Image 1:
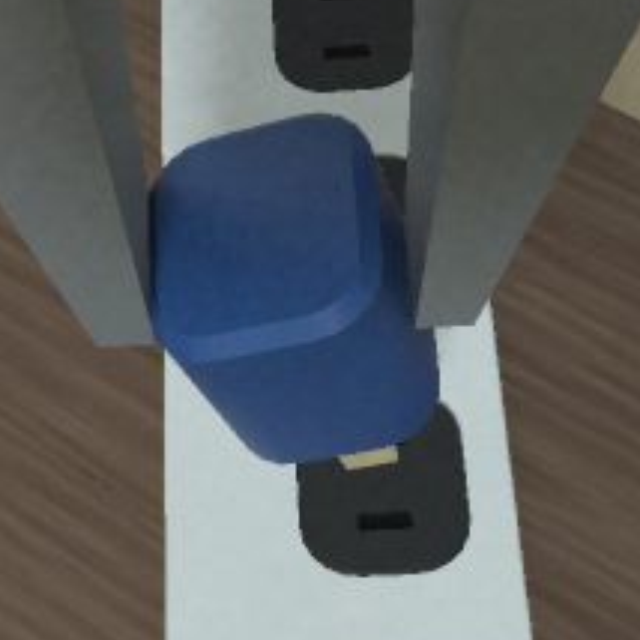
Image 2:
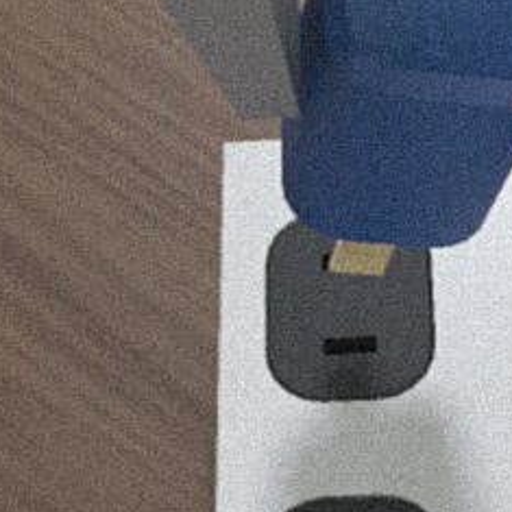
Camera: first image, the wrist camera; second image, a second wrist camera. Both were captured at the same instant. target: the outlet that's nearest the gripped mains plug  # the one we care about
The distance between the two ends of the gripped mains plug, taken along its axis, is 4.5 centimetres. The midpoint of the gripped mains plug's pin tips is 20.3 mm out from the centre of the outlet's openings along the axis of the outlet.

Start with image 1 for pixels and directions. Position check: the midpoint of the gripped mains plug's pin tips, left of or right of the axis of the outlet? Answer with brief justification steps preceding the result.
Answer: Bottom at [368, 414], outlet at [381, 479]
Gap along the axis ≈ 20.3 mm
Pushed straight in, it lands at [365, 487]
Its miss has a component of 15.5 px left
Scale that way ≈ 7.35 px/mm
Offset = 15.5 / 7.35 = 2.1 mm
=> Left

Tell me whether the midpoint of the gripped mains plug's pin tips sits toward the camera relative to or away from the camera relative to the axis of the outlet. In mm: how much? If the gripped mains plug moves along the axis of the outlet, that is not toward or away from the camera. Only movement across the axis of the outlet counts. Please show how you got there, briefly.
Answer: Image 1: bottom at [368, 414], outlet at [381, 479]
Image 2: bottom at [354, 224], outlet at [348, 302]
Let g be the gap along the axis, d the offset away from image 1's camera, and s the offset to the right in image 1
s ≈ -2.1 mm
In image 1 it looks 7.9 mm out along the axis: 0.45 g + 0.89 d + 0.01 s = 7.9
In image 2 it looks 9.3 mm out along the axis: 0.42 g - 0.87 d + 0.24 s = 9.3
Solving: g = 20.4 mm, d = -1.4 mm
=> Toward, 1.4 mm

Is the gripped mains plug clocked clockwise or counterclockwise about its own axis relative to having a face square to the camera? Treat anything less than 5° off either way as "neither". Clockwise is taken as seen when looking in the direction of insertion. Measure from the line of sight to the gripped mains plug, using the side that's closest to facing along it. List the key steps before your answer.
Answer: Across its bottom, its midline runs from [344, 418] to [393, 409]
Square to the camera, that would run from [347, 427] to [390, 400]
So it's rolled about 24° clockwise
=> Clockwise

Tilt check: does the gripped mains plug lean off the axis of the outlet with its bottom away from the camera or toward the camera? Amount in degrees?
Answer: Away, 6°

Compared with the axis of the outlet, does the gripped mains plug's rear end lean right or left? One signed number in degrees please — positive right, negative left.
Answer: -15

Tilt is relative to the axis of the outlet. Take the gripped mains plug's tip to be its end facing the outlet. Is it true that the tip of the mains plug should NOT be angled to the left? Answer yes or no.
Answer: no
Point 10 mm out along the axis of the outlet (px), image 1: [383, 444]
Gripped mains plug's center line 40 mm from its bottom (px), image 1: [270, 253]
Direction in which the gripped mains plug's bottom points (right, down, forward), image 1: [0.36, 0.34, 0.87]
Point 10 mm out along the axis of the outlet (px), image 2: [342, 270]
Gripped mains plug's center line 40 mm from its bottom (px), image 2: [434, 17]
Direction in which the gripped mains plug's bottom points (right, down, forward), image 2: [-0.19, 0.47, 0.86]
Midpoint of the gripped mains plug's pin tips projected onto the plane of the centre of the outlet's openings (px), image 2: [365, 294]

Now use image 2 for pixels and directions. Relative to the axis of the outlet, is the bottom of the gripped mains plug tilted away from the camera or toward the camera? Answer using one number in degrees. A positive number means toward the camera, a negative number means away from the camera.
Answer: +1

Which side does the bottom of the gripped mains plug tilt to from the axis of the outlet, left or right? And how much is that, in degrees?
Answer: Left, 16°
